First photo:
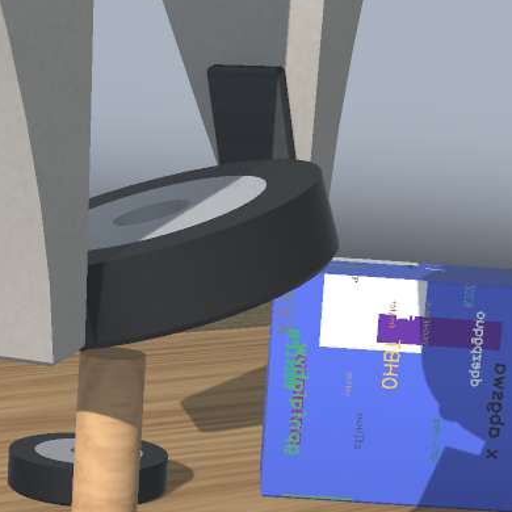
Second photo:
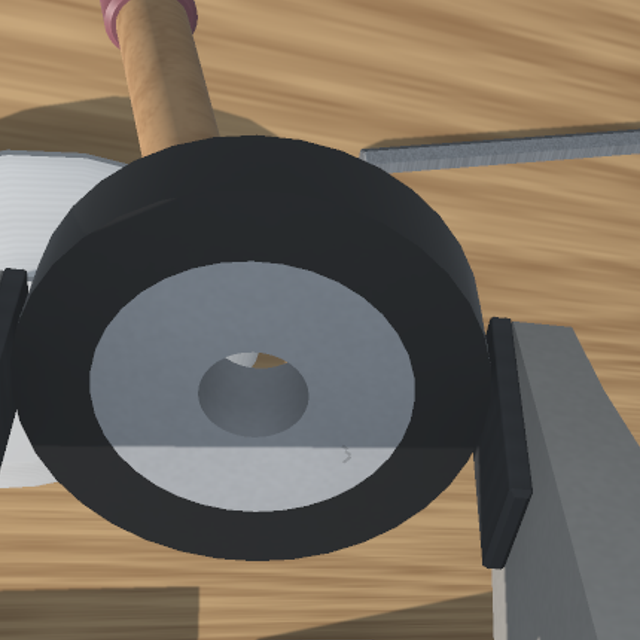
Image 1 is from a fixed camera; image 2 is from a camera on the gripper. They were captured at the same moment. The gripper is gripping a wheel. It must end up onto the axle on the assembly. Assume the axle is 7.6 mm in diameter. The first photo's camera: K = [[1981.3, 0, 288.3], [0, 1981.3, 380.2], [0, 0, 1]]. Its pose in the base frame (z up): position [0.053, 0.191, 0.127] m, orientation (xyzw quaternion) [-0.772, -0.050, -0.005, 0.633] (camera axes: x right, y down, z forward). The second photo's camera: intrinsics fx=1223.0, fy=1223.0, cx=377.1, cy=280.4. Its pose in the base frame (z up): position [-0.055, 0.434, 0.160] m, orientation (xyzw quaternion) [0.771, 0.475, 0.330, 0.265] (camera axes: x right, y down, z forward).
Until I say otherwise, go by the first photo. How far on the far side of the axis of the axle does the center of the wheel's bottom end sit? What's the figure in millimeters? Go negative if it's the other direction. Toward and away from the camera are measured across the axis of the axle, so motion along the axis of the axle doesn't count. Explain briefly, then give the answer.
The first photo: leading end at (172, 290), axle at (112, 353)
The second photo: leading end at (259, 328), axle at (201, 232)
Let g be the gap along the axis, d the offset away from the first photo's camera, and s the offset to the right in the first photo
s ≈ 6.4 mm
In the first photo it looks 7.5 mm out along the axis: 0.98 g + 0.19 d = 7.5
In the second photo it looks 3.0 mm across the axis (right is positive): 0.91 d + 0.42 s = 3.0
Solving: g = 7.6 mm, d = 0.3 mm
=> 0.3
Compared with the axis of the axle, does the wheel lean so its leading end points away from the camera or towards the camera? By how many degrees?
Away, 5 deg
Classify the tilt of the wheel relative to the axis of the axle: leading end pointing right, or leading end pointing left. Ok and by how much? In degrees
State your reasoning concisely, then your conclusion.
Leading end at (172, 290)
10 mm back along its center line: (150, 206)
If it were straight, that would be at (178, 202)
The difference has a component of 28.1 px left
At about 8.93 px/mm, that's 28.1 / 8.93 = 3.1 mm
Its rear end leans asin(3.1 / 10) = 18° that way, so its leading end points right
=> Right, 18 deg
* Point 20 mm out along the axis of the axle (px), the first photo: (122, 177)
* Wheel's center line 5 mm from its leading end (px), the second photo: (256, 363)
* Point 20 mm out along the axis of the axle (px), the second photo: (243, 410)
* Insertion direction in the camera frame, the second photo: [-0.26, -0.72, 0.64]
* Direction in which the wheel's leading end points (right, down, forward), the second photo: [-0.03, -0.57, 0.82]
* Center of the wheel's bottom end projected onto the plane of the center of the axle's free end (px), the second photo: (243, 266)
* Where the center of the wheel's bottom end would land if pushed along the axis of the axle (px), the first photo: (169, 355)
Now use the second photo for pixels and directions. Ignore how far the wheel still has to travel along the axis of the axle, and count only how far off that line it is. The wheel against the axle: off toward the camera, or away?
away
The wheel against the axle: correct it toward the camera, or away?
toward the camera
